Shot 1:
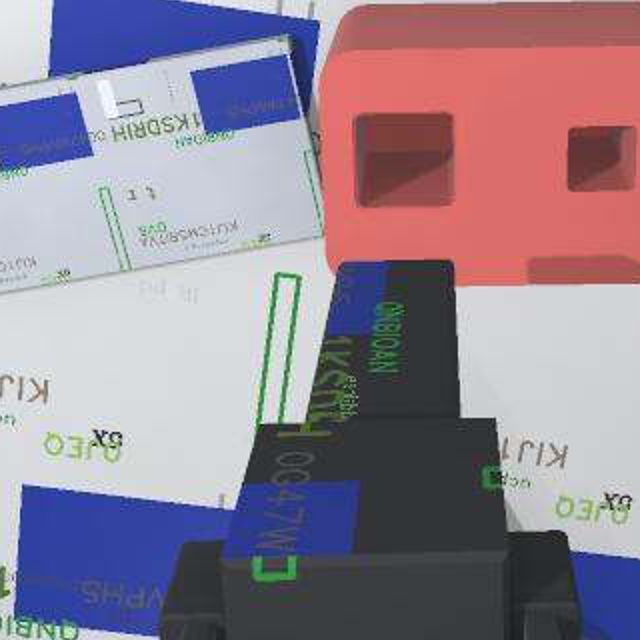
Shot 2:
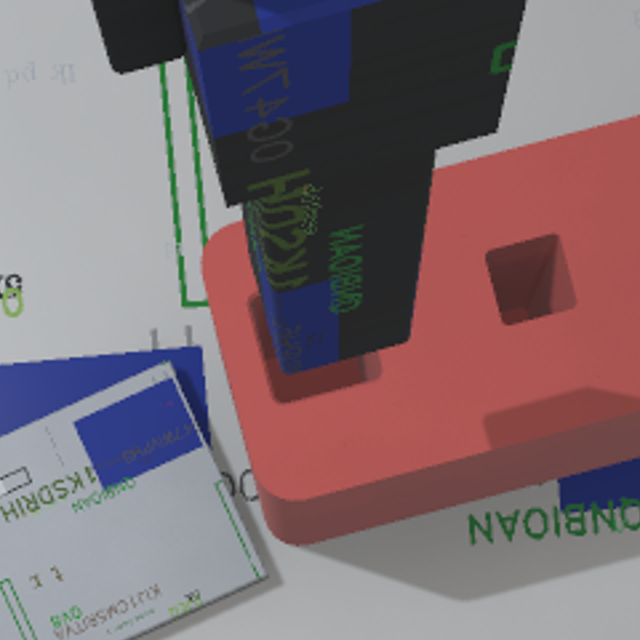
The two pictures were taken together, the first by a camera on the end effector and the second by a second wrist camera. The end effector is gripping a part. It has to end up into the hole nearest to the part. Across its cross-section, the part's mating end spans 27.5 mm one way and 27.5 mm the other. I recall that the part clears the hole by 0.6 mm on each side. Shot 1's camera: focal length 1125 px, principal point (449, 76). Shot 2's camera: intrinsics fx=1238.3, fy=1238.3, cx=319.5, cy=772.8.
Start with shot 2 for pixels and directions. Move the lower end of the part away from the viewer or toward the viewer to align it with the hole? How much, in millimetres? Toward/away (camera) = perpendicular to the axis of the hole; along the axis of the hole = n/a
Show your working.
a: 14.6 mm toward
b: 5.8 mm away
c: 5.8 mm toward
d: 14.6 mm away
Shot 2: tip at (329, 297), hole at (316, 336)
Shot 1: tip at (397, 312), hole at (405, 162)
Let g be the gap along the axis, d the offset away from shot 2's camera, and s the offset to the right in shot 2
s ≈ 2.9 mm
In shot 2 it looks 7.5 mm out along the axis: 0.33 g + 0.94 d - 0.01 s = 7.5
In shot 1 it looks 35.9 mm out along the axis: 0.34 g - 0.92 d + 0.18 s = 35.9
Solving: g = 64.5 mm, d = -14.6 mm
Answer: d
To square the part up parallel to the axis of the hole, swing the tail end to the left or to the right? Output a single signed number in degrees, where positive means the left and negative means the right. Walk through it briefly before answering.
Tip at (329, 297)
50 mm back along its center line: (327, 167)
If it were straight, that would be at (332, 180)
The difference has a component of 5.2 px to the left
At about 6.07 px/mm, that's 5.2 / 6.07 = 0.9 mm
Its tail end leans asin(0.9 / 50) = 1° that way, so its tip points to the right
Answer: -1
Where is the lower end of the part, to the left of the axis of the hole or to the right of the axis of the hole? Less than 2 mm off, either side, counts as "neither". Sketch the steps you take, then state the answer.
Tip at (329, 297), hole at (316, 336)
Gap along the axis ≈ 64.5 mm
Pushed straight in, it lands at (327, 393)
Its miss has a component of 11.3 px to the right
Scale that way ≈ 3.89 px/mm
Offset = 11.3 / 3.89 = 2.9 mm
Answer: right
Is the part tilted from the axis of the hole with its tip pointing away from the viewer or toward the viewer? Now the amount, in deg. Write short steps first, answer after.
Tip at (329, 297)
50 mm back along its center line: (327, 167)
If it were straight, that would be at (332, 180)
The difference has a component of 13.0 px away from the viewer
At about 6.07 px/mm, that's 13.0 / 6.07 = 2.1 mm
Its tail end leans asin(2.1 / 50) = 2° that way, so its tip points toward the viewer
Answer: toward, 2°
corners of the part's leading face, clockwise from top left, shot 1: (341, 263), (450, 261), (452, 360), (346, 363)
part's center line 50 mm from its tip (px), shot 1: (389, 421)
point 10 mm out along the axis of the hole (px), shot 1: (405, 174)
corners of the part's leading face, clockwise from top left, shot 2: (253, 255), (373, 221), (406, 339), (286, 373)
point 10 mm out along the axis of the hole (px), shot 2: (316, 322)
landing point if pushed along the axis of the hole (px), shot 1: (403, 210)
